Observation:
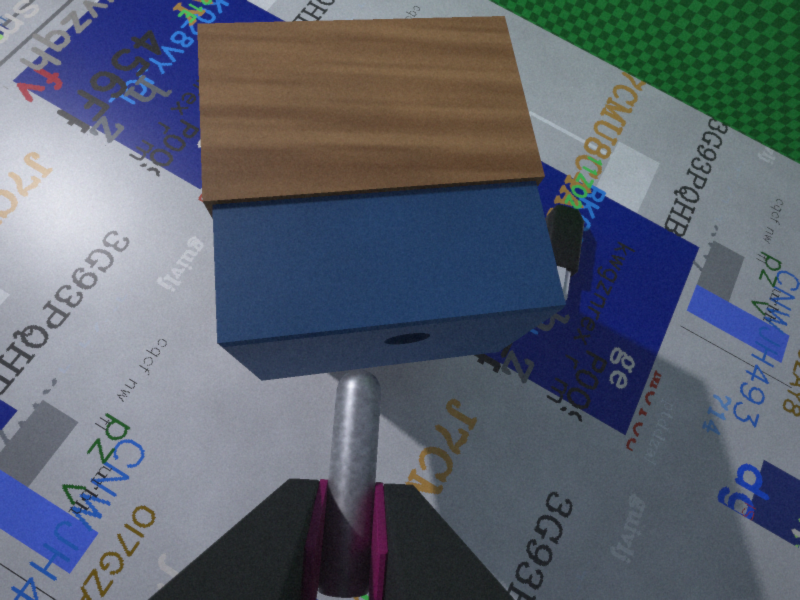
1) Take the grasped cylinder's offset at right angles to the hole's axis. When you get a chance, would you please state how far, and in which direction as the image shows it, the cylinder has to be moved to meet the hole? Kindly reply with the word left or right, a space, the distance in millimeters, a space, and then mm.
right 11.3 mm
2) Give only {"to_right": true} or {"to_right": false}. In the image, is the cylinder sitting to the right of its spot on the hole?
{"to_right": false}
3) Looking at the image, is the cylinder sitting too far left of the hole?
Yes
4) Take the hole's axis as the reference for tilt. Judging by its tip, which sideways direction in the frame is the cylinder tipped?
Right
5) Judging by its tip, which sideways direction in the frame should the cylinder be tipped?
Left
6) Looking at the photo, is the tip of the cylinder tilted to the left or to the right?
To the right.
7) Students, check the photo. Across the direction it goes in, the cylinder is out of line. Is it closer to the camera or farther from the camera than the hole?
Closer
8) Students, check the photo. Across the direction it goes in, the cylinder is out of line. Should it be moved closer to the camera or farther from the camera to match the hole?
Farther
